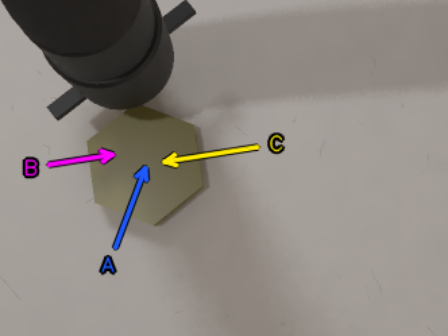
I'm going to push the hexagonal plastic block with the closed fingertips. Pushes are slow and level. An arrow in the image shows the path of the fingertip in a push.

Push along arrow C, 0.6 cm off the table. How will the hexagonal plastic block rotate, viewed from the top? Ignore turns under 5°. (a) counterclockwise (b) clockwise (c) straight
c
